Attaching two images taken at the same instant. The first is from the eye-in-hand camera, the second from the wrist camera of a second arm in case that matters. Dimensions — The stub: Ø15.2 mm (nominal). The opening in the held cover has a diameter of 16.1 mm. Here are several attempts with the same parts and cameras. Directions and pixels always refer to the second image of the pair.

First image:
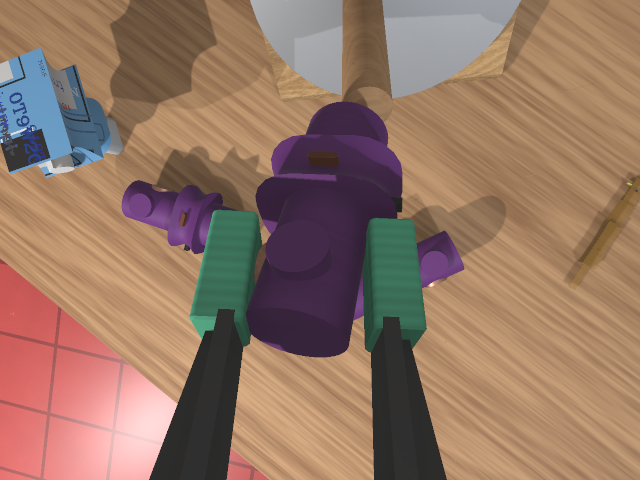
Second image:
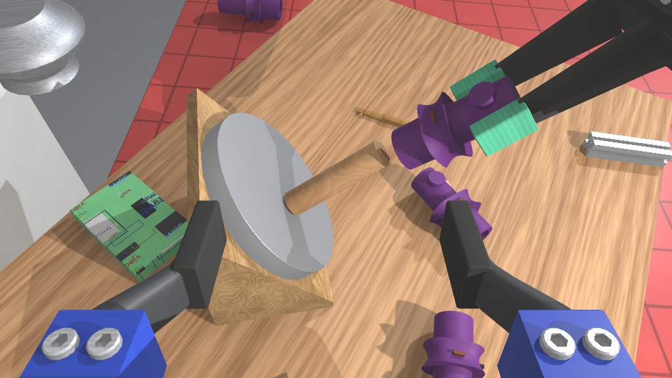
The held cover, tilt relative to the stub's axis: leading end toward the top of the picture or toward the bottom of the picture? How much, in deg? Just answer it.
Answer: 4° up
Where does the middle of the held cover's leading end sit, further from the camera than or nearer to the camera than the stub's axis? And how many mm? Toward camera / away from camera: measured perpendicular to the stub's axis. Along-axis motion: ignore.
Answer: 4 mm nearer
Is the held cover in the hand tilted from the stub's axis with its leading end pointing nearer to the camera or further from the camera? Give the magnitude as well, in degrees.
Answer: 10° further
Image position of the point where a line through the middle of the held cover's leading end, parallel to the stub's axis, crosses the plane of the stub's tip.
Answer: (386, 158)

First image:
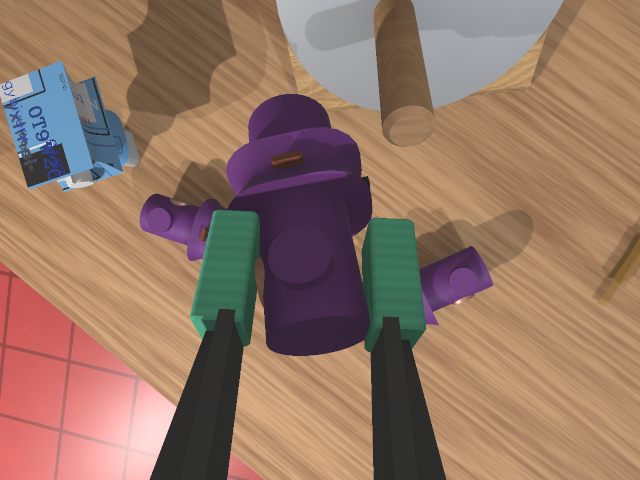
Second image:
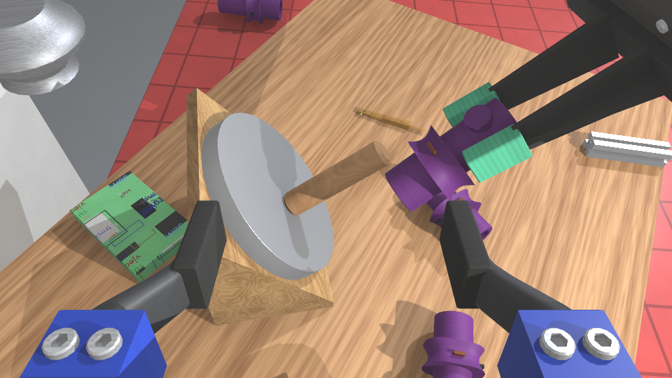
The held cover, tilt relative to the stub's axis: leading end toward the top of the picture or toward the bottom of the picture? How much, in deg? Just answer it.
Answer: 7° down
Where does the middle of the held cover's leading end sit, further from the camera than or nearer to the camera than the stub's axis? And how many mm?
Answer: 26 mm nearer
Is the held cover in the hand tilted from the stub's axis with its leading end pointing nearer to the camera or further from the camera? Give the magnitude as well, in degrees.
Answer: 7° nearer
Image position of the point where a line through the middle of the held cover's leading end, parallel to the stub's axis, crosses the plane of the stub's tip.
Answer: (394, 194)

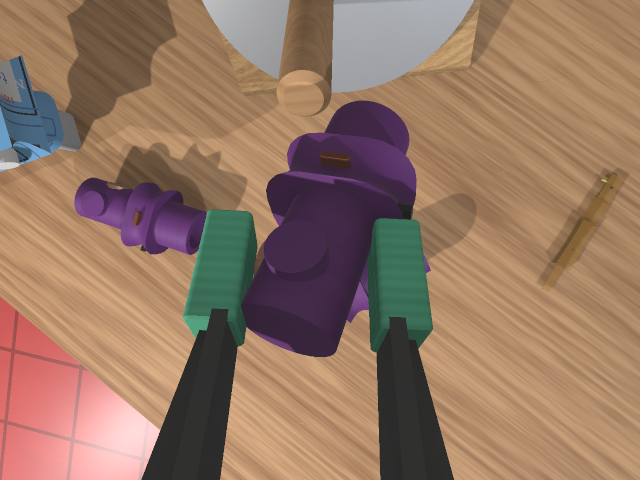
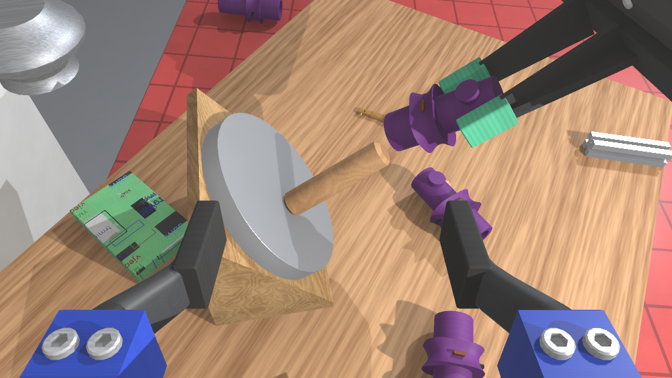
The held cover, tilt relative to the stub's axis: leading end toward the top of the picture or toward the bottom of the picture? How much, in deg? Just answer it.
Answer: 10° up
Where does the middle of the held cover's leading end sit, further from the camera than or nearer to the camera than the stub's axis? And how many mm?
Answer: 19 mm further
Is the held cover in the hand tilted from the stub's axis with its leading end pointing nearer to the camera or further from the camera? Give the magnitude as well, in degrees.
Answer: 14° further
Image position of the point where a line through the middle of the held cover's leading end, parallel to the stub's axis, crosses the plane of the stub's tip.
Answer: (385, 137)

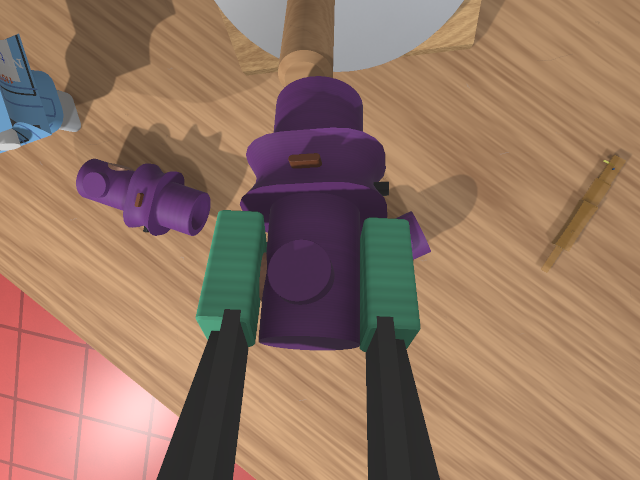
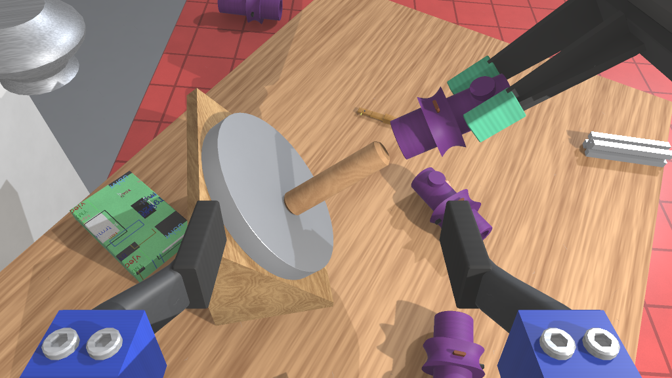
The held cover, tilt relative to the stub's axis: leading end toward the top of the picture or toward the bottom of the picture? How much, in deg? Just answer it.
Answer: 7° up
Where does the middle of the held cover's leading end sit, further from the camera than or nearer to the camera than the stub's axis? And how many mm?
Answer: 4 mm further
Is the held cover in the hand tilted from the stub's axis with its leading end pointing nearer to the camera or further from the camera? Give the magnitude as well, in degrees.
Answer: 6° nearer
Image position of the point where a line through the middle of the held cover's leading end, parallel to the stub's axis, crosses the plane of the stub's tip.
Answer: (384, 148)

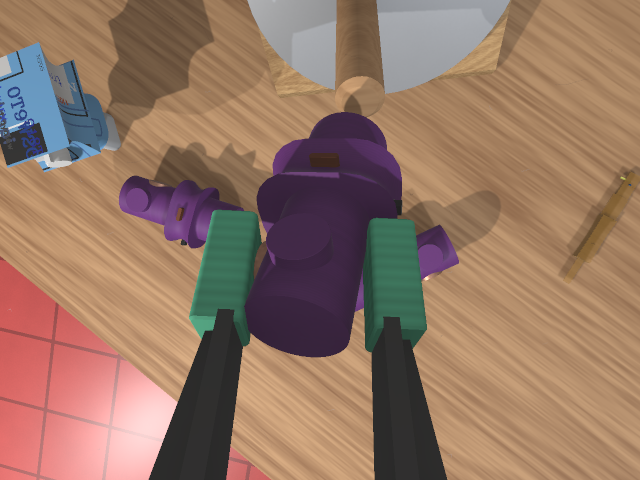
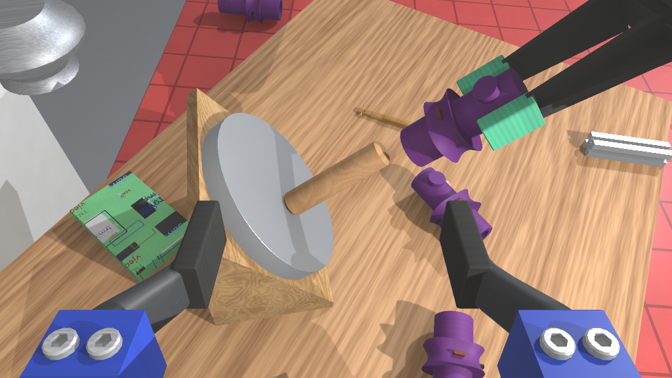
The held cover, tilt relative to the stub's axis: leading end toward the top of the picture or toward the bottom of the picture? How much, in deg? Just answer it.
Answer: 0°
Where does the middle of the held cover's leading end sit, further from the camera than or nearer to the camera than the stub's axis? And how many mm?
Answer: 1 mm further
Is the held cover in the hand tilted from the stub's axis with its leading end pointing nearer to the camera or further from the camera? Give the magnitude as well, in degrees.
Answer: 14° further
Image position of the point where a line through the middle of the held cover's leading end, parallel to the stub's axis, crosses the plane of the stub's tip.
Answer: (390, 160)
